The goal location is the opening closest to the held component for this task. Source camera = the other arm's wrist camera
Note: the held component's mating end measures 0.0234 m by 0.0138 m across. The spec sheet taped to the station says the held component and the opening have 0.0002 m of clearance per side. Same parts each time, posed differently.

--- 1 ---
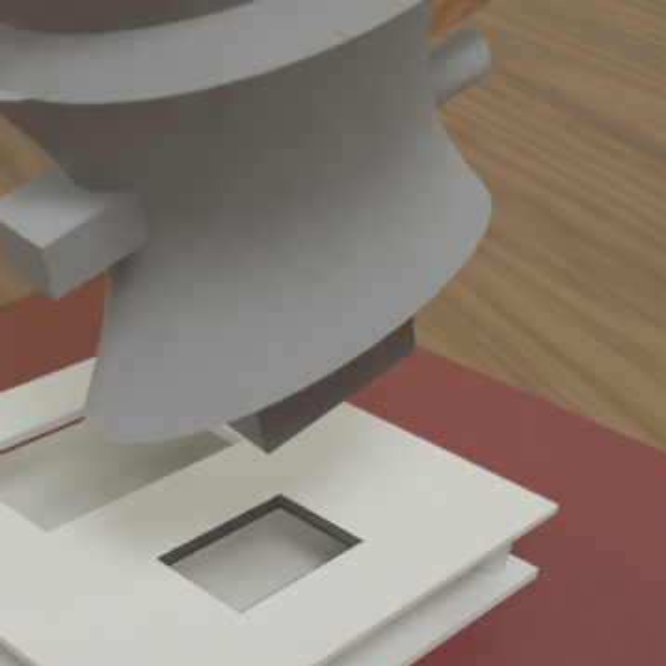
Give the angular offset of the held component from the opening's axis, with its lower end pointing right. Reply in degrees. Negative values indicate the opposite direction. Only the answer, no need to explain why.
13
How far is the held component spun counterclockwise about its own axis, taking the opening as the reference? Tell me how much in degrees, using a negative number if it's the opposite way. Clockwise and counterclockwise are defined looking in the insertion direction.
-8
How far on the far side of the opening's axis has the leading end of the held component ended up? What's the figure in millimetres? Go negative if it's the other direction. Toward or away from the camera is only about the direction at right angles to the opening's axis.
-3
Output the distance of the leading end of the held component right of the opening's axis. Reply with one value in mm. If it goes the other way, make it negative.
3
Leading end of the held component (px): (304, 380)
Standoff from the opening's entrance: 27 mm

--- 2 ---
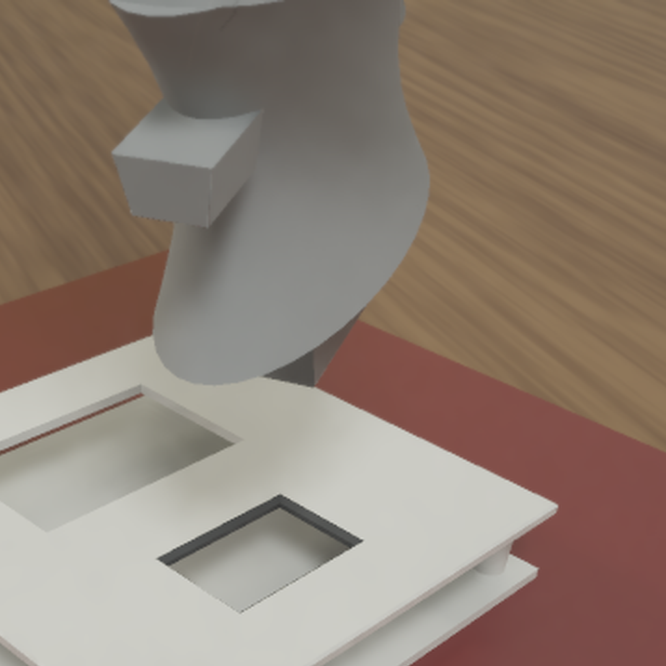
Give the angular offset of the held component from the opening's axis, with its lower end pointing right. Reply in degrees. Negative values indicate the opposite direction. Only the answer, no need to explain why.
8
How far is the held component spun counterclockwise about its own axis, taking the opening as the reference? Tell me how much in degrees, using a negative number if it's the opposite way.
19
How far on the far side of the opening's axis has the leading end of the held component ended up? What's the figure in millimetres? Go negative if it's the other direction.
10
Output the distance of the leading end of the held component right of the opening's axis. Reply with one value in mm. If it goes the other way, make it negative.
1
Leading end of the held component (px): (299, 325)
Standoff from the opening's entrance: 29 mm

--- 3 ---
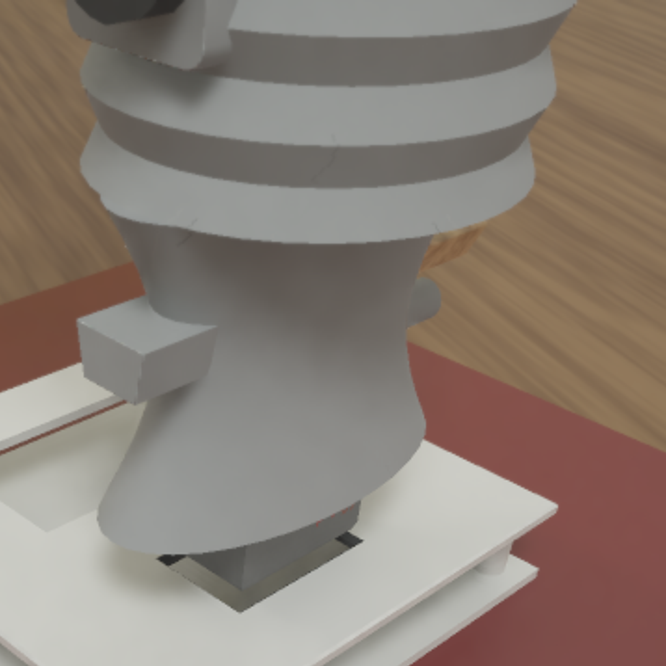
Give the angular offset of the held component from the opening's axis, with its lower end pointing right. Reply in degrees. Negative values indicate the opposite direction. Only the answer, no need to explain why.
0
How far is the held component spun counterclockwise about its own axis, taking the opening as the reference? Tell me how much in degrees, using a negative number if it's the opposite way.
0
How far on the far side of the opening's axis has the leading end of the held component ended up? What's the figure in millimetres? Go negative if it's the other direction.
0
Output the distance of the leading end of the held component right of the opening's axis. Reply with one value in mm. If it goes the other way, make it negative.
0
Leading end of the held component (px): (262, 537)
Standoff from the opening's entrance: 2 mm

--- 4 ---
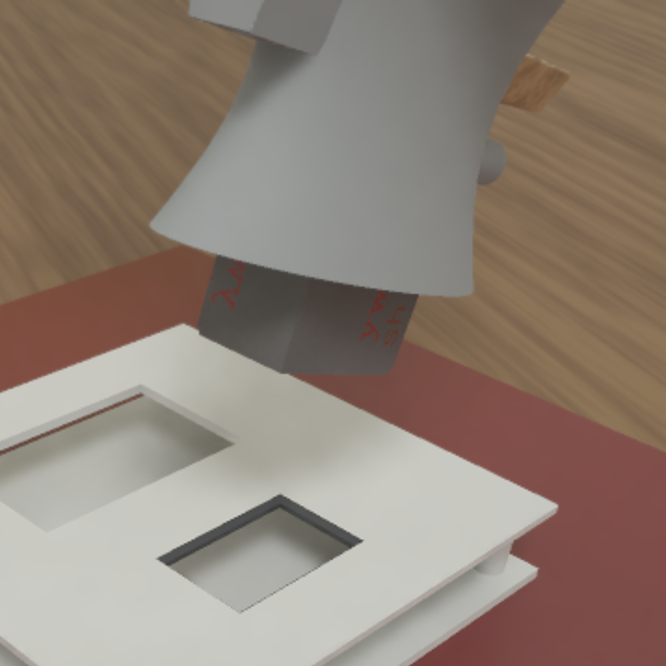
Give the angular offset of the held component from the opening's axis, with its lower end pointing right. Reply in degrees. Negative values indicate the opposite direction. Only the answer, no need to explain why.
-11
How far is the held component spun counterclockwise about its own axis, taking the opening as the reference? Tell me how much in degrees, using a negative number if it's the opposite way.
0
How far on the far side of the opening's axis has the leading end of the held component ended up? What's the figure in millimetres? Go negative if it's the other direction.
2
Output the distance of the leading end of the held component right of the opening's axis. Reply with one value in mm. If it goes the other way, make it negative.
1
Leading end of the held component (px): (295, 355)
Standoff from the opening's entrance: 28 mm

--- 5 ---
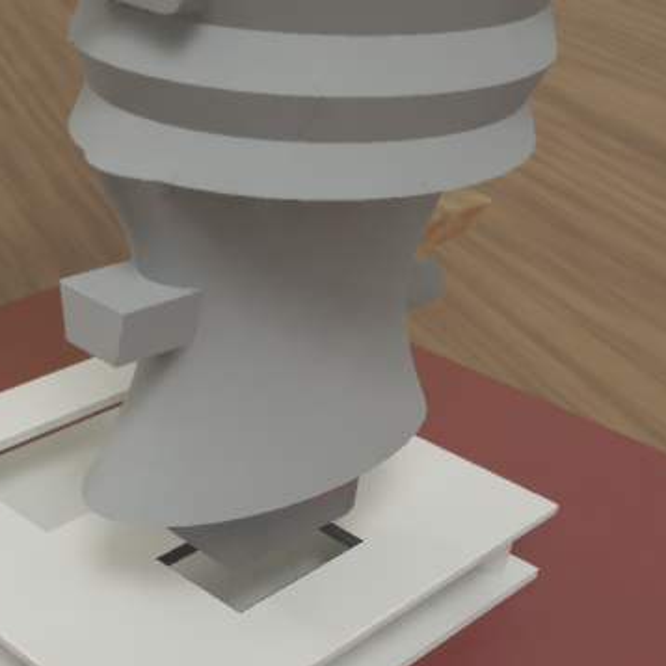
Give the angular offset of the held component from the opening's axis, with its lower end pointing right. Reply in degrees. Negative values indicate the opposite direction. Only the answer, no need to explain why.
0
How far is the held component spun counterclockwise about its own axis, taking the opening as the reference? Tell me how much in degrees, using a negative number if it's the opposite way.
-2
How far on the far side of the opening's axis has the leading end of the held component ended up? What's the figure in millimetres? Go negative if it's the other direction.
-1
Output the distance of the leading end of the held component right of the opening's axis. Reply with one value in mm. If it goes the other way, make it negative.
-1
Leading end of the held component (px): (256, 519)
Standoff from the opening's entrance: 6 mm

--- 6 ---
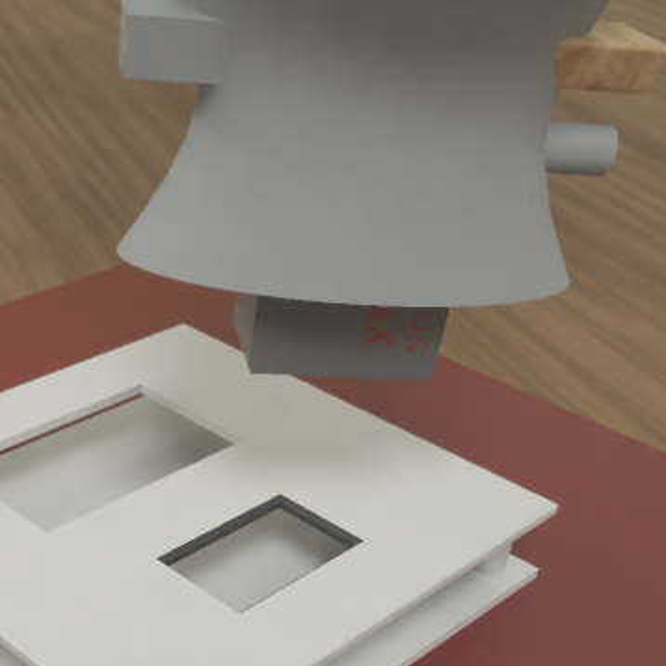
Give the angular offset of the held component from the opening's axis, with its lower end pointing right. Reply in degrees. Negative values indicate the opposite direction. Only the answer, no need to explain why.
-2
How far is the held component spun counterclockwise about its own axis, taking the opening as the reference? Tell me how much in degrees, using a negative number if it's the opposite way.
-39
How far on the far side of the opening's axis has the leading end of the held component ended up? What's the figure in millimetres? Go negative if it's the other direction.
7
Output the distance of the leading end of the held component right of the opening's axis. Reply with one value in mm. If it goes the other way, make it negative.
5
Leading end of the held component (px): (328, 355)
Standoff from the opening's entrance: 26 mm
